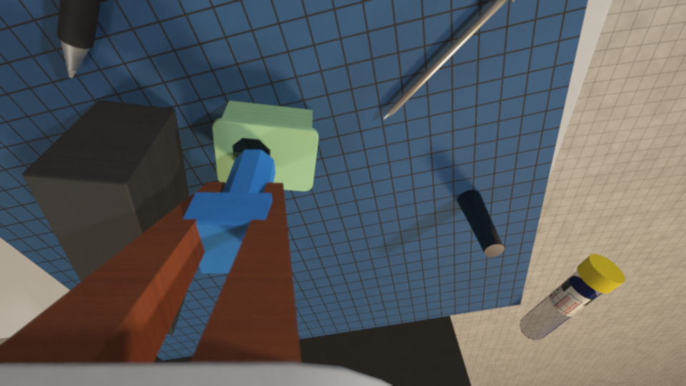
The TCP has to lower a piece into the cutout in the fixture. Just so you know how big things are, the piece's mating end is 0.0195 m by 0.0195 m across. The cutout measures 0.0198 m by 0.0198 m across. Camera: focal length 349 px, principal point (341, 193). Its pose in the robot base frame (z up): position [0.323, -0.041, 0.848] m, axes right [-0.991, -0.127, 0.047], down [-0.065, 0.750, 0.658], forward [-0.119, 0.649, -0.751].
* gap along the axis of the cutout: 6.3 mm
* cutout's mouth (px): (251, 154)
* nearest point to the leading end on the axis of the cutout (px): (249, 161)
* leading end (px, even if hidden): (256, 164)
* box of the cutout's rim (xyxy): [231, 137, 270, 170]
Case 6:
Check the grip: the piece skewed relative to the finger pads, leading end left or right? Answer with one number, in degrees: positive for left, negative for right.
0
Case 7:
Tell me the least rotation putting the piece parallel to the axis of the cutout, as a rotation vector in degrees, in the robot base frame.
[-2, -2, 0]
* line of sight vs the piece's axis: 36°
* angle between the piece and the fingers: 11°
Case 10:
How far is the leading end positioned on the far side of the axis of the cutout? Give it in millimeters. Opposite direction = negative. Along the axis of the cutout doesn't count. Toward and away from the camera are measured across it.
0.8
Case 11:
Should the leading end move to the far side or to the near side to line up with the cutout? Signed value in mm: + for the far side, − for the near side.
-0.8
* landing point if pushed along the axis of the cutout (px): (257, 157)
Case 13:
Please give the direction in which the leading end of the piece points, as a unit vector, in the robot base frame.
[-0.03, 0.03, -1.00]
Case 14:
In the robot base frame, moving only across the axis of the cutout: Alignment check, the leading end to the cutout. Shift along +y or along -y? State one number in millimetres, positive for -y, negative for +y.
1.5
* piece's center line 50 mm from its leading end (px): (234, 235)
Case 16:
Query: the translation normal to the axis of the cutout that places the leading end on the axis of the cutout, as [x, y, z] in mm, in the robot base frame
[3.3, -1.5, 0.0]
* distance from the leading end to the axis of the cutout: 3.7 mm
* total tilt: 3°
